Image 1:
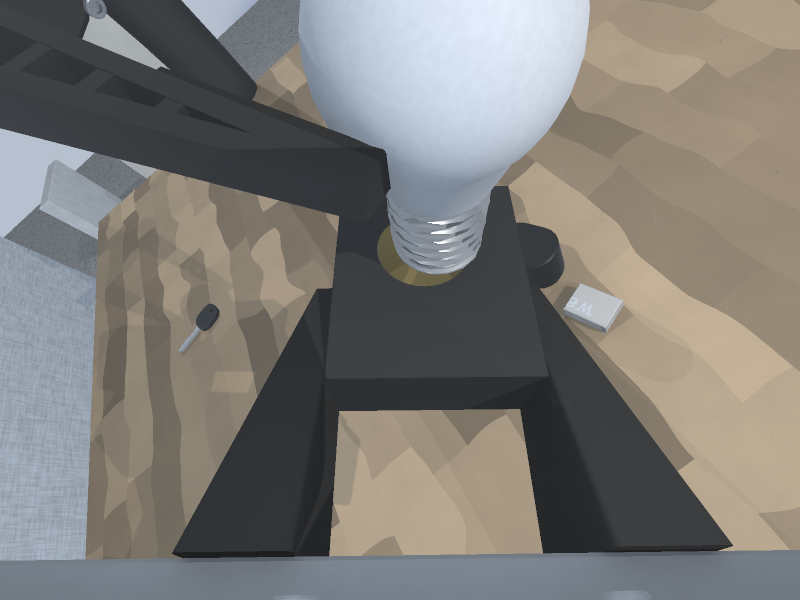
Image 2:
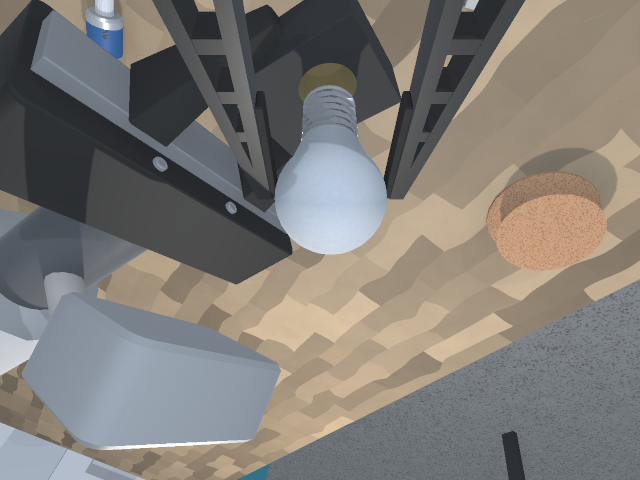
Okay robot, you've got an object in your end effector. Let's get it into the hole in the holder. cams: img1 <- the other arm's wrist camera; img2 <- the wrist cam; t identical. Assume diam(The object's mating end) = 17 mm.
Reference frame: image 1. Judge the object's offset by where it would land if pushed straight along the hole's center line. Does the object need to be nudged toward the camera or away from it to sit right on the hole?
Away from it
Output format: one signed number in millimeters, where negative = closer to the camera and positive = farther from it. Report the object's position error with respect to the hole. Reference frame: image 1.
-1.2
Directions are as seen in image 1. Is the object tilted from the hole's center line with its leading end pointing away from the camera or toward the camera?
Away
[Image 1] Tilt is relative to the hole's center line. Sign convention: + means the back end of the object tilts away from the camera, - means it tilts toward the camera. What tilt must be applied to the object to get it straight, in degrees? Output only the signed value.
+5.0
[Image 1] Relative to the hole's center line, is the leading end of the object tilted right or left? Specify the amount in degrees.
3.4° right
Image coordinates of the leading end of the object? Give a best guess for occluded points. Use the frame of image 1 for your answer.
(436, 238)
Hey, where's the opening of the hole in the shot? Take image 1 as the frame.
(422, 248)
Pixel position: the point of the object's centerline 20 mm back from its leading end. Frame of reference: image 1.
(437, 157)
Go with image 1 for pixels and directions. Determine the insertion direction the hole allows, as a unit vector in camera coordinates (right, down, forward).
[0.00, 0.53, 0.85]
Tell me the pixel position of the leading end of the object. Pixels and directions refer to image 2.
(329, 105)
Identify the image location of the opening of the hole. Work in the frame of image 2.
(327, 88)
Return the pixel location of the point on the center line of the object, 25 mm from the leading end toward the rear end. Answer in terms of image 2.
(330, 167)
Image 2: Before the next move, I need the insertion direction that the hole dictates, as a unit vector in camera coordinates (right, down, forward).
[-0.10, -0.88, 0.47]
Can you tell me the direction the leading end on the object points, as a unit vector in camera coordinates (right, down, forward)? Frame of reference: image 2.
[0.00, -0.87, 0.49]
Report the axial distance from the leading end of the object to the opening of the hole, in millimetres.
4.6
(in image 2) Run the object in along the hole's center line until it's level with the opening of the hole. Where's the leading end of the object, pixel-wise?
(327, 95)
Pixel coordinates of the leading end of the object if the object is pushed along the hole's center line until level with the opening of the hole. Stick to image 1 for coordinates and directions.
(435, 253)
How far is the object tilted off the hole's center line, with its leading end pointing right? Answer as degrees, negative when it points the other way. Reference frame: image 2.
+5.8
